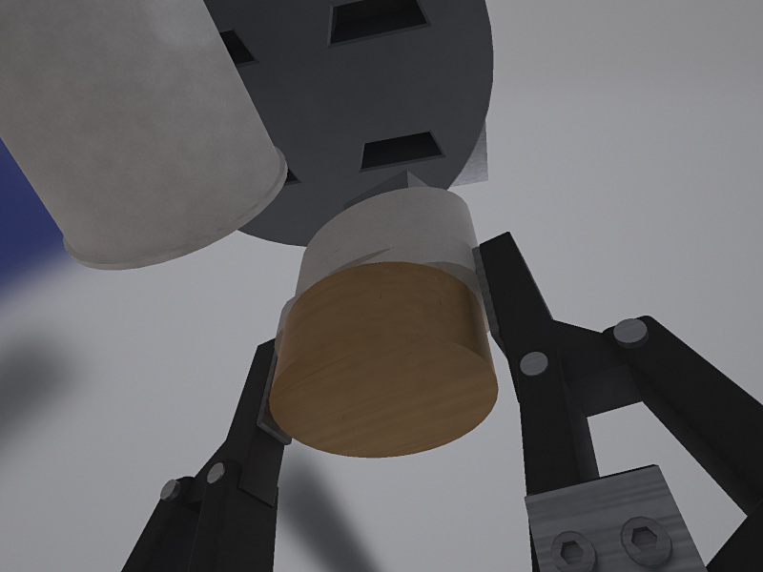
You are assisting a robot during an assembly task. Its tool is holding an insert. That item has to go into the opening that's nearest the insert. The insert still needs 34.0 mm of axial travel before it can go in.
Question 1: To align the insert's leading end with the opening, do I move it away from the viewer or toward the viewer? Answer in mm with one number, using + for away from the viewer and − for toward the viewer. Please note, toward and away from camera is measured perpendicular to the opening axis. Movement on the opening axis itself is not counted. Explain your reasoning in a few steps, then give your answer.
Tip at (382, 197), opening at (399, 151)
Gap along the axis ≈ 34.0 mm
Pushed straight in, it lands at (382, 153)
Its miss has a component of 2.1 px away from the viewer
Scale that way ≈ 2.27 px/mm
Offset = 2.1 / 2.27 = 0.9 mm
So: -0.9
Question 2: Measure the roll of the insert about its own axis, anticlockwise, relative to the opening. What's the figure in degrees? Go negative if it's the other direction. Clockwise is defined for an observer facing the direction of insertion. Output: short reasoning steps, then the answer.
Across its tip, its midline runs from (346, 216) to (420, 176)
Matched to the opening, that would run from (339, 204) to (425, 190)
So it's rolled about 21° anticlockwise
So: 21
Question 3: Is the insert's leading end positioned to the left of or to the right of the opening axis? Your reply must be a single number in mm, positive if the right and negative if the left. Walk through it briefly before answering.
Tip at (382, 197), opening at (399, 151)
Gap along the axis ≈ 34.0 mm
Pushed straight in, it lands at (382, 153)
Its miss has a component of 16.8 px to the left
Scale that way ≈ 2.43 px/mm
Offset = 16.8 / 2.43 = 6.9 mm
So: -6.9
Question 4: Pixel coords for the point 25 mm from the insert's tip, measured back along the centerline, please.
(382, 239)
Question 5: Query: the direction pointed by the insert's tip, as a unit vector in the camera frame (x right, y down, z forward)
[0.00, -0.67, 0.74]
